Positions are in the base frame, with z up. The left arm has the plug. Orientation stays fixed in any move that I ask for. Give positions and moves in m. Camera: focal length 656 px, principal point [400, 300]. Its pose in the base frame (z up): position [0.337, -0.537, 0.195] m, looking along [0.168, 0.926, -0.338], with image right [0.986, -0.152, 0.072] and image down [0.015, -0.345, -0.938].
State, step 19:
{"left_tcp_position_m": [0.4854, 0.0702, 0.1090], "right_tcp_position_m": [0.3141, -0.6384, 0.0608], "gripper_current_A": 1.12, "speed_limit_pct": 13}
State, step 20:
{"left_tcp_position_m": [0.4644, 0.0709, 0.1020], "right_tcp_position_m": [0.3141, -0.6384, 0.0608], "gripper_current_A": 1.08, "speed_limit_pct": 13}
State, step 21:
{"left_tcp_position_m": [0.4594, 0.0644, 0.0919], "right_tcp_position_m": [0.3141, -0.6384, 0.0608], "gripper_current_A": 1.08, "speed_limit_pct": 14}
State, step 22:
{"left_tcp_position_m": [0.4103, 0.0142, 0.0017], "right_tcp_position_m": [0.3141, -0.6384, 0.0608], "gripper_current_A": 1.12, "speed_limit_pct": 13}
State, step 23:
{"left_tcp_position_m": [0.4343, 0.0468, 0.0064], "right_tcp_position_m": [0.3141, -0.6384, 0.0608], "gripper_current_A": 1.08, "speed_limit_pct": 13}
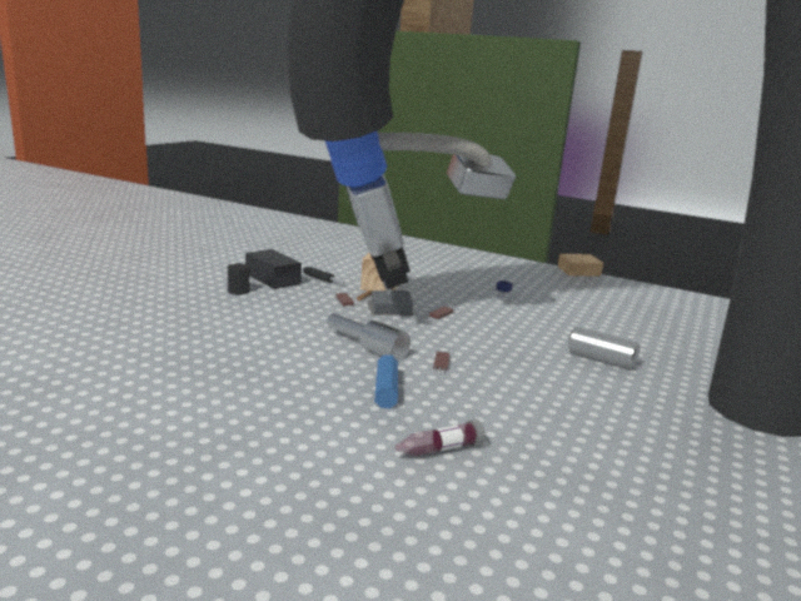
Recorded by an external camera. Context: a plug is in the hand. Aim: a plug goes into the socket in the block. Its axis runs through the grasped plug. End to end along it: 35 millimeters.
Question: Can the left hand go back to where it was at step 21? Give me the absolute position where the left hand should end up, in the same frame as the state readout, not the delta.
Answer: [0.4594, 0.0644, 0.0919]

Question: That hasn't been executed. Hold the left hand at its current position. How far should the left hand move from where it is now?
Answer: [0.0000, 0.0000, 0.0000]
